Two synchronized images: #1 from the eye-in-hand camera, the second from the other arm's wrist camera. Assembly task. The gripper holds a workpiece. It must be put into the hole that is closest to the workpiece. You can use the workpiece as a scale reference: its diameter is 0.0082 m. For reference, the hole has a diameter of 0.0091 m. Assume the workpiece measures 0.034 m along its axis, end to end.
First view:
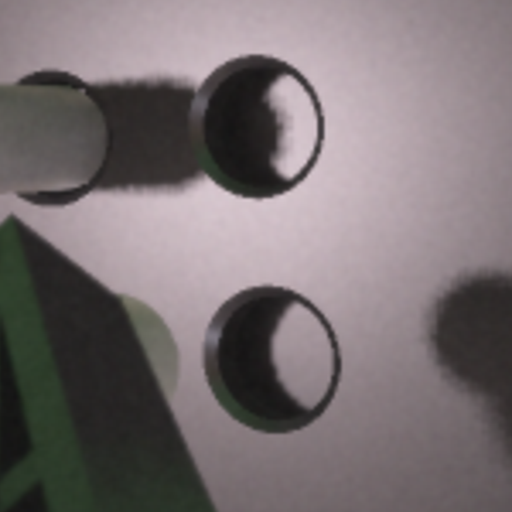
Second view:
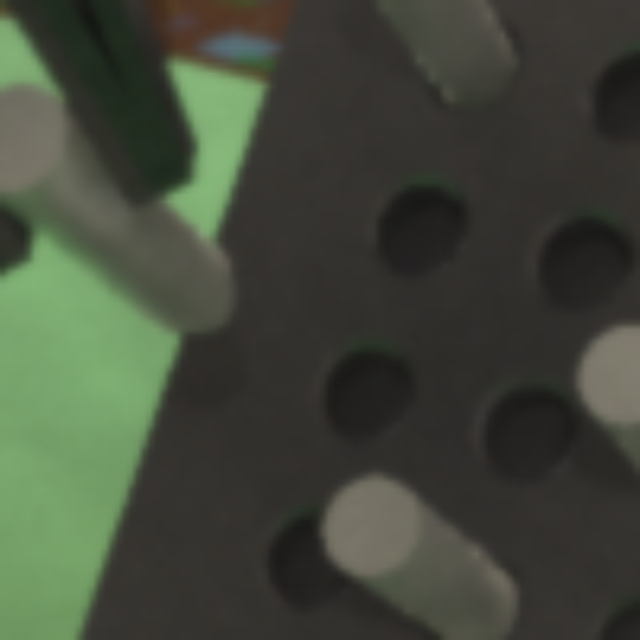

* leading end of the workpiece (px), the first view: [148, 355]
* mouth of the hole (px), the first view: [270, 359]
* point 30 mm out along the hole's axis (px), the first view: [101, 403]
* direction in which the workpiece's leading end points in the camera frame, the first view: [0.48, 0.10, 0.87]
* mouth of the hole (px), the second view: [363, 390]
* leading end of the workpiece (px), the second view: [209, 307]
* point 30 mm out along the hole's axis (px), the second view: [241, 277]
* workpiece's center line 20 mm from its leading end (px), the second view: [103, 215]
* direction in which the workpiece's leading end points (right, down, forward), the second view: [0.28, 0.19, 0.94]
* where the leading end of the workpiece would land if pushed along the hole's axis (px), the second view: [329, 411]
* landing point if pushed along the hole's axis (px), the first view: [302, 320]
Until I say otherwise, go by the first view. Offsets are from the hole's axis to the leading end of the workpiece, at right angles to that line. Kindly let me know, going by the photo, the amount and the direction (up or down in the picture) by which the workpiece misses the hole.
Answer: Up, 2.1 mm
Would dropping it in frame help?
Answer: Yes
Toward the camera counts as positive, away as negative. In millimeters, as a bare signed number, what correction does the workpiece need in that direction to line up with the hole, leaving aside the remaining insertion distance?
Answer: -3.2
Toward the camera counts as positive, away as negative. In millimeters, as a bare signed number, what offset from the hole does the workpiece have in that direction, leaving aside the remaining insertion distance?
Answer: 3.2
